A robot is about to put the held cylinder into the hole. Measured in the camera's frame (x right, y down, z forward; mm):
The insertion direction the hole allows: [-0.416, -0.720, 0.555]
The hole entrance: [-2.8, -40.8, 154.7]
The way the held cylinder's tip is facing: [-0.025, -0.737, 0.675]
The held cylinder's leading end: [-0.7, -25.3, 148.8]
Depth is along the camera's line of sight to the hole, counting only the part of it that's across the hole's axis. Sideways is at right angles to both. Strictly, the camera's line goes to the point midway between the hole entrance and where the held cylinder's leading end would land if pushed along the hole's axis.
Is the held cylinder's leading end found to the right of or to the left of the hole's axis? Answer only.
Left

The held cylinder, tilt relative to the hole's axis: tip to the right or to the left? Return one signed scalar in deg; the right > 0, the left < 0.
18.5

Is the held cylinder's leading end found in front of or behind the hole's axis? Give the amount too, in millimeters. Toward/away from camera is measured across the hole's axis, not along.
Behind, 2 mm

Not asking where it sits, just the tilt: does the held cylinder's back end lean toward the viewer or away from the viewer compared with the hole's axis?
Toward
